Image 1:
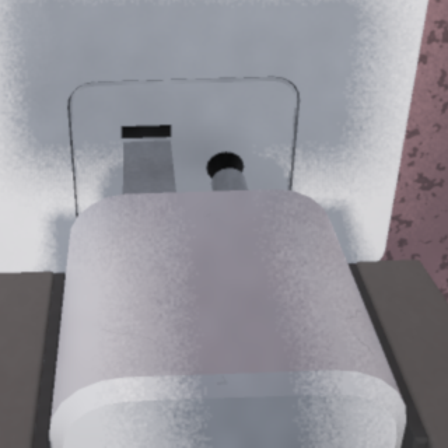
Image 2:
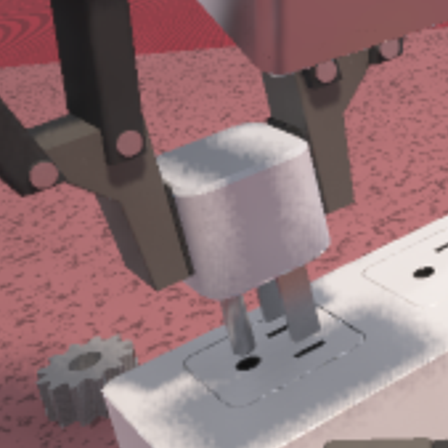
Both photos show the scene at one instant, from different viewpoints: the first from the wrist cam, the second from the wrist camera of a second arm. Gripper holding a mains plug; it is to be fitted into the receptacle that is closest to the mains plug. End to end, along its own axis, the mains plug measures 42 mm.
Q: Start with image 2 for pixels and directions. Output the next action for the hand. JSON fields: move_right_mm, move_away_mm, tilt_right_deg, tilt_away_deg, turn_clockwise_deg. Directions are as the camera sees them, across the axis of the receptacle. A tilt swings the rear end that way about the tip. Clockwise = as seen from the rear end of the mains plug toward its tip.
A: {"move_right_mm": 0.0, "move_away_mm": 0.0, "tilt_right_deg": 0, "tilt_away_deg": 0, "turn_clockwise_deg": 0}
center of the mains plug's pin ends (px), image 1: (185, 181)
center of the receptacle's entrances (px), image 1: (183, 168)
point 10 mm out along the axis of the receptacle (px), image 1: (189, 216)
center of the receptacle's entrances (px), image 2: (273, 350)
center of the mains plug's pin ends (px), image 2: (270, 337)
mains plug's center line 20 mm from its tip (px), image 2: (248, 251)
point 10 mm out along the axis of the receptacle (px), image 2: (262, 307)
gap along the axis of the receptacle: 3.0 mm
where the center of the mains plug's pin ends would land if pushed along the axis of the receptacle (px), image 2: (273, 350)
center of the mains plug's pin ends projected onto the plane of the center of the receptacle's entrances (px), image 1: (183, 168)
